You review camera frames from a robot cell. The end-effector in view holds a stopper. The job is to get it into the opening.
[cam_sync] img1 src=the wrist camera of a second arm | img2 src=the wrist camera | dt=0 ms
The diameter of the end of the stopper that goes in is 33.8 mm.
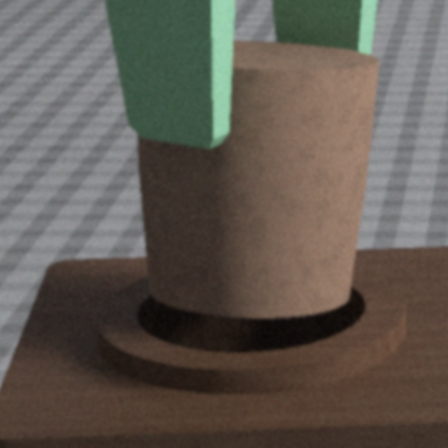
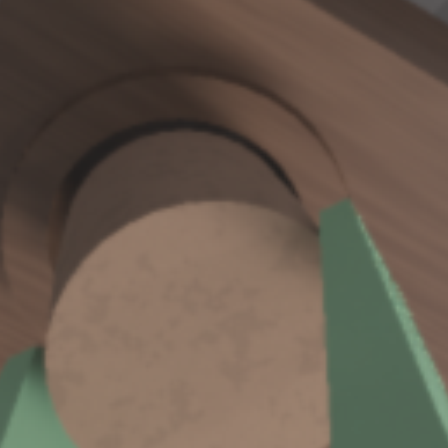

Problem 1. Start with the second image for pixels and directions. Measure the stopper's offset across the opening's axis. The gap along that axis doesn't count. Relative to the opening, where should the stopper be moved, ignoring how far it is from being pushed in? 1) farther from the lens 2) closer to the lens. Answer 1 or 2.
1
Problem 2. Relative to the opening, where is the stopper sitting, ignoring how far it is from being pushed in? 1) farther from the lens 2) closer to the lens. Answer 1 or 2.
2
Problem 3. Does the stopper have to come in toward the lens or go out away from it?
out
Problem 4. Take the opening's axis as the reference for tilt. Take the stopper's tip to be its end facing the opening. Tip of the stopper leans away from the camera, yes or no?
Yes
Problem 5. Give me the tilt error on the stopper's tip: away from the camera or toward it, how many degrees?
Away from the camera, 4°
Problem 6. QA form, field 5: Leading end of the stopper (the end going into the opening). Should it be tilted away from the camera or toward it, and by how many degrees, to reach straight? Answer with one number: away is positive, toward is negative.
-4°
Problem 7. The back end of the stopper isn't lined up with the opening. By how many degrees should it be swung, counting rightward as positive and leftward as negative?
-7°
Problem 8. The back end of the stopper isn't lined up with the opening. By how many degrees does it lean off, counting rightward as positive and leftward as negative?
+7°
